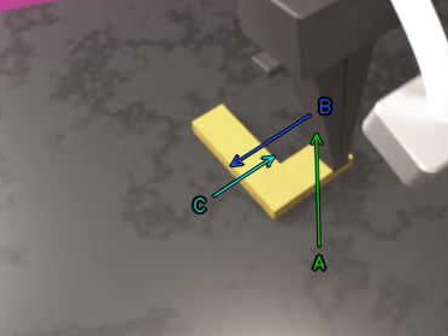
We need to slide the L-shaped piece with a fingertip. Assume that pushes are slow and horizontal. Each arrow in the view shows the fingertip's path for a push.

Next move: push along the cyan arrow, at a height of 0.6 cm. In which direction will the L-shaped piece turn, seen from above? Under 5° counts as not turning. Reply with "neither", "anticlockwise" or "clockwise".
neither

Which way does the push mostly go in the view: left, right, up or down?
right

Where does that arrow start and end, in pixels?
From (213, 196) to (273, 156)
